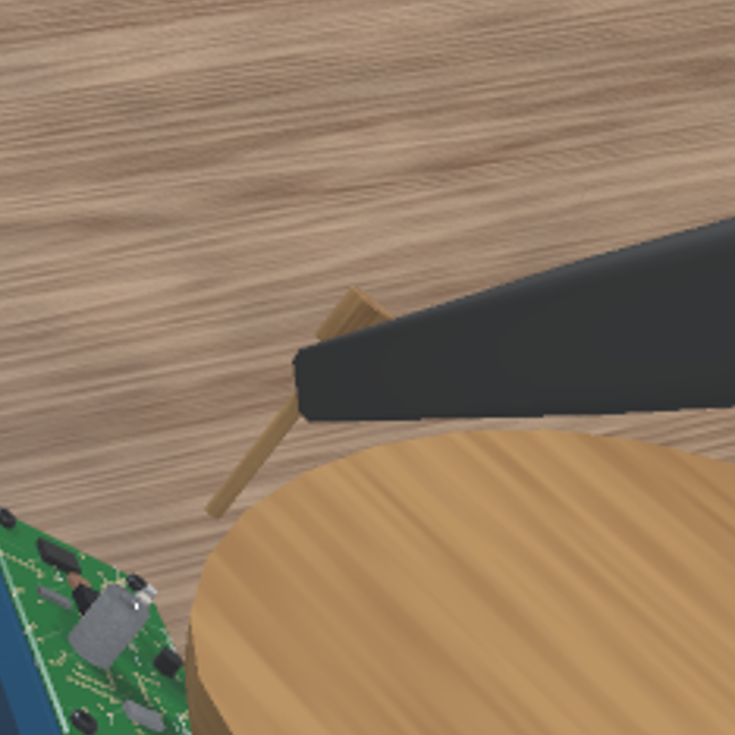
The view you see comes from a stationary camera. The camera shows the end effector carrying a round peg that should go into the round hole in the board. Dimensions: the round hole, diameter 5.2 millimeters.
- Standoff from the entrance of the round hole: 28.1 mm
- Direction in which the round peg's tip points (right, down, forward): [-0.60, 0.72, 0.35]
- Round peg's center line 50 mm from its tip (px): [355, 329]
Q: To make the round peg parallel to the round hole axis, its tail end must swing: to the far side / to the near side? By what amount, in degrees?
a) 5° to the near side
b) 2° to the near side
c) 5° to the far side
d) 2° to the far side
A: a
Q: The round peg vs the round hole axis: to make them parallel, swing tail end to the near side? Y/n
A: Yes
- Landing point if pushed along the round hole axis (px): [136, 608]
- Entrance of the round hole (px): [128, 601]
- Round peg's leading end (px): [211, 514]
